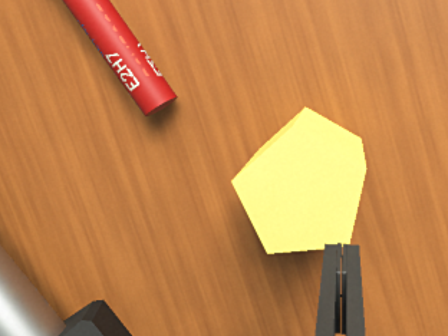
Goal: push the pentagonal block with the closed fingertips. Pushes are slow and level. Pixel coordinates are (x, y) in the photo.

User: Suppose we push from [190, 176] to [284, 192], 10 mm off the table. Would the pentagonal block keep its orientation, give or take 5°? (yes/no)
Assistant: no
